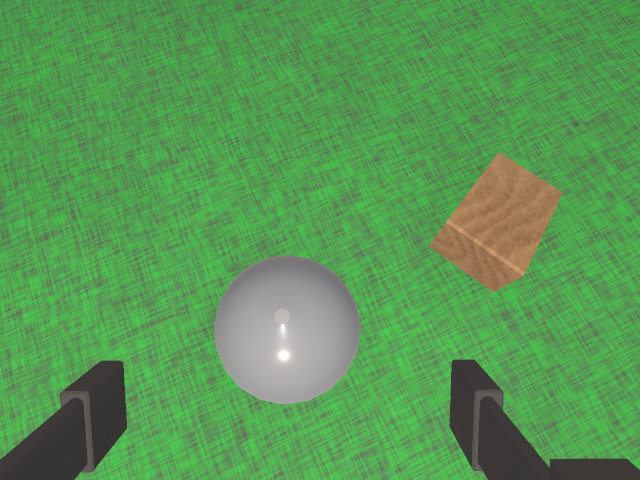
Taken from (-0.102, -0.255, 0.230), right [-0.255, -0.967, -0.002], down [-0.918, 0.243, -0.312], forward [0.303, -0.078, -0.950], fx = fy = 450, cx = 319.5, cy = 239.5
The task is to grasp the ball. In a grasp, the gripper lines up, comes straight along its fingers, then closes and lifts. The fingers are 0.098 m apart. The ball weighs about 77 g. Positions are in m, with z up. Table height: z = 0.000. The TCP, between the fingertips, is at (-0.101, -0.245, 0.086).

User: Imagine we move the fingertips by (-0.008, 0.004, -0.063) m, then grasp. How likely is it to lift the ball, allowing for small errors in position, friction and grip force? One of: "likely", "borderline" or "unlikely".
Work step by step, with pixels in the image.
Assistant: Open fingertips: (180, 415) and (408, 414)
Their height above the table: 0.023 m
Way in: clear.
The fingers overlap it by 0.009 m from their tips.
They only catch its edge, so the first finger pushes it aside.
Answer: unlikely

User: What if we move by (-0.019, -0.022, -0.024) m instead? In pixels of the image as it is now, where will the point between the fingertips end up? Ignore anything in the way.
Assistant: (366, 433)

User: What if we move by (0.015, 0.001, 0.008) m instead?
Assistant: (271, 342)

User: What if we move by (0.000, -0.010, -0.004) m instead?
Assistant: (320, 385)

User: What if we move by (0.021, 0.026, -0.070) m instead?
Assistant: (233, 360)
